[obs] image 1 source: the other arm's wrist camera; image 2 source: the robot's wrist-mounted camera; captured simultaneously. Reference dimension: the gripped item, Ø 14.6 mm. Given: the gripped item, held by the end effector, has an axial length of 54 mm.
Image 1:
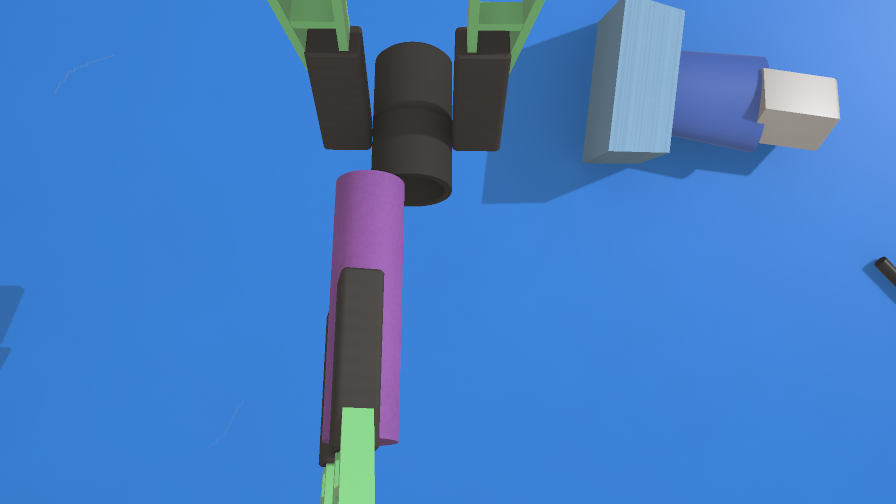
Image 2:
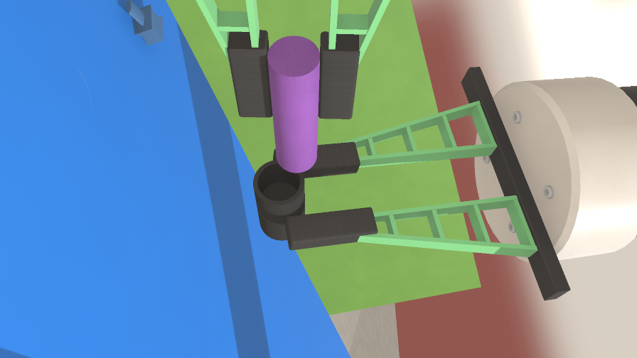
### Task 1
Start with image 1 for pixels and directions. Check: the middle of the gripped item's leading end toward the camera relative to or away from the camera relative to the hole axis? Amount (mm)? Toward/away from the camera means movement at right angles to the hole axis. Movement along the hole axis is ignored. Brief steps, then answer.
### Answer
Image 1: tip at [370, 184], hole at [411, 190]
Image 2: tip at [296, 155], hole at [278, 182]
Let g be the gap along the axis, d the offset away from image 1's camera, and s the offset to the right in image 1
s ≈ -8.9 mm
In image 1 it looks -1.1 mm out along the axis: 0.91 g + 0.41 d + 0.01 s = -1.1
In image 2 it looks 7.2 mm across the axis (right is positive): -1.0 d + 0.02 s = 7.2
Solving: g = 2.2 mm, d = -7.4 mm
=> Toward, 7.4 mm
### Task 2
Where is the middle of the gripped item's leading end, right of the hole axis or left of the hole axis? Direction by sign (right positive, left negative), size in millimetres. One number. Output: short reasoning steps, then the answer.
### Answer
Tip at [370, 184], hole at [411, 190]
Gap along the axis ≈ 2.2 mm
Pushed straight in, it lands at [370, 175]
Its miss has a component of 40.9 px left
Scale that way ≈ 4.59 px/mm
Offset = 40.9 / 4.59 = 8.9 mm
=> -8.9
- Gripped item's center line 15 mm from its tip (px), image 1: [367, 250]
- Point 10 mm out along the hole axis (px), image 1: [410, 232]
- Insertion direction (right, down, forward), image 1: [0.00, -0.94, 0.34]
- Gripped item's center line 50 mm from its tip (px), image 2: [294, 64]
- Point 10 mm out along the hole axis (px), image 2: [277, 168]
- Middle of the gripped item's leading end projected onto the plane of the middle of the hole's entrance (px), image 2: [296, 158]
